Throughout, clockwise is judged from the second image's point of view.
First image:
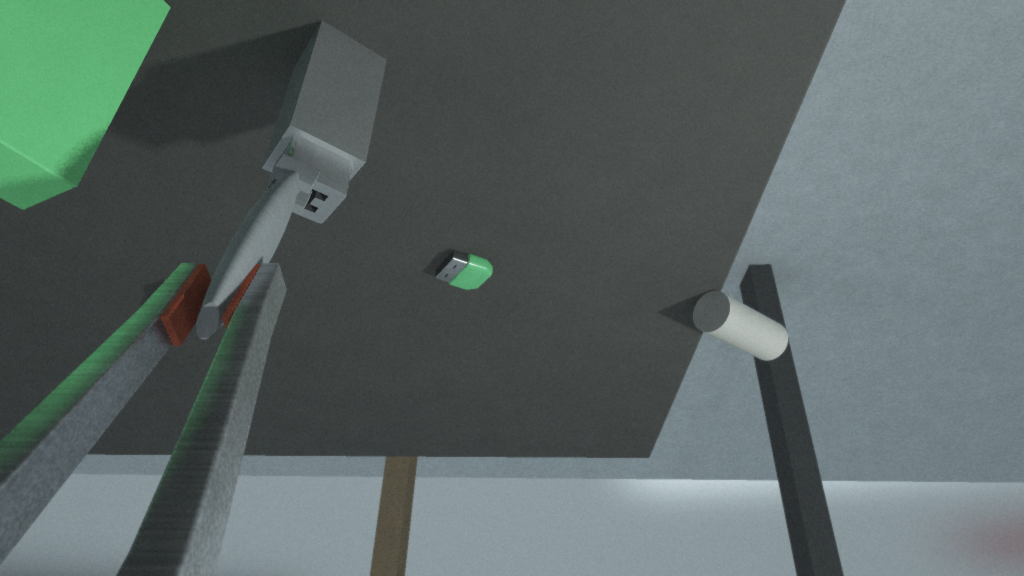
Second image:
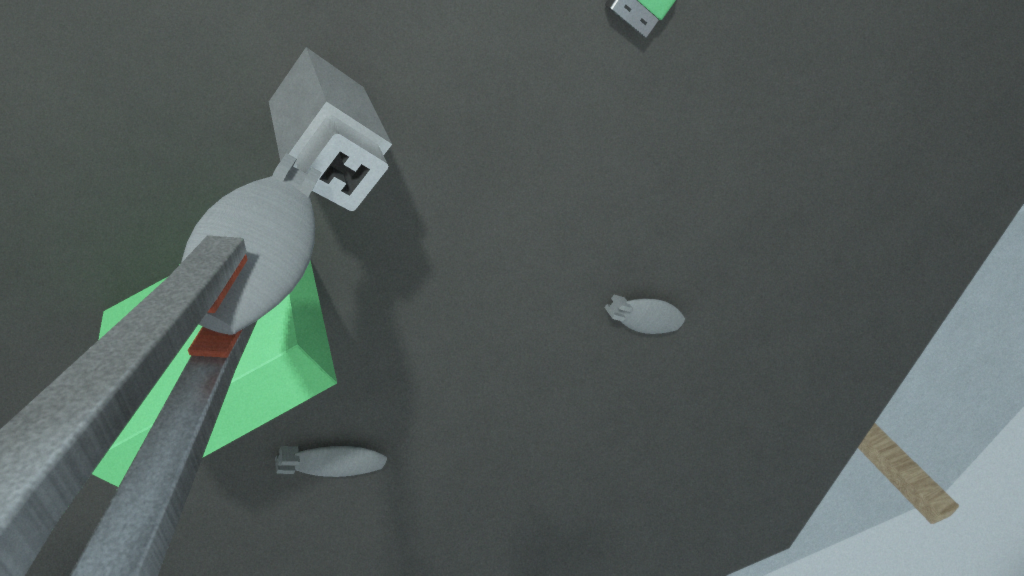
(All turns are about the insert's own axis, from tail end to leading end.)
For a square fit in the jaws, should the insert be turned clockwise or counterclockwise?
Counterclockwise
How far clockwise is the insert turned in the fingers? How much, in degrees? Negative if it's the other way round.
29
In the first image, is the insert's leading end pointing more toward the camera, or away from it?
Away
